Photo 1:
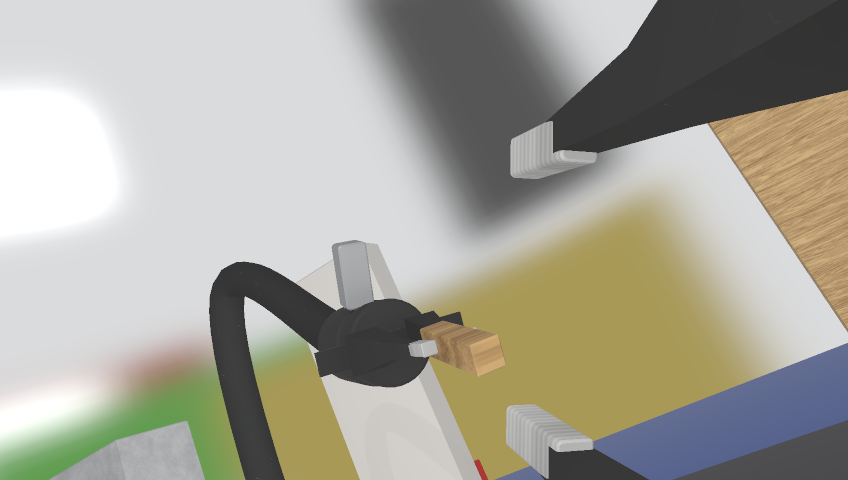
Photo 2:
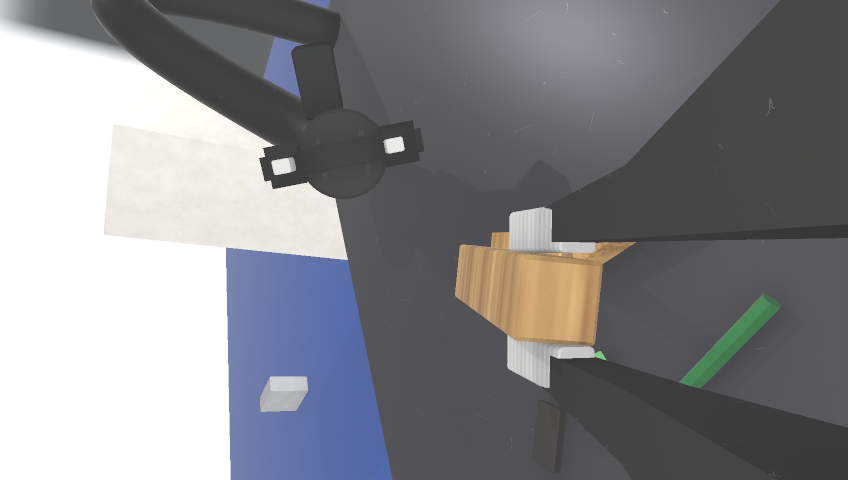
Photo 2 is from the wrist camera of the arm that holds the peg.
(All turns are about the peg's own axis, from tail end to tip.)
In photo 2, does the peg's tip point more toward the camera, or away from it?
Away

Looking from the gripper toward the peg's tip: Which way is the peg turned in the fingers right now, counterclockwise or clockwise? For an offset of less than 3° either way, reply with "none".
Clockwise

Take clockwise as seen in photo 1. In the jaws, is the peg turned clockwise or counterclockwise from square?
Counterclockwise

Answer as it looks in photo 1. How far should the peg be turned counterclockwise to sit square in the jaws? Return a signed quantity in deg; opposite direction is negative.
-4.2

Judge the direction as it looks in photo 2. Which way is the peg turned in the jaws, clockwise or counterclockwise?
Clockwise
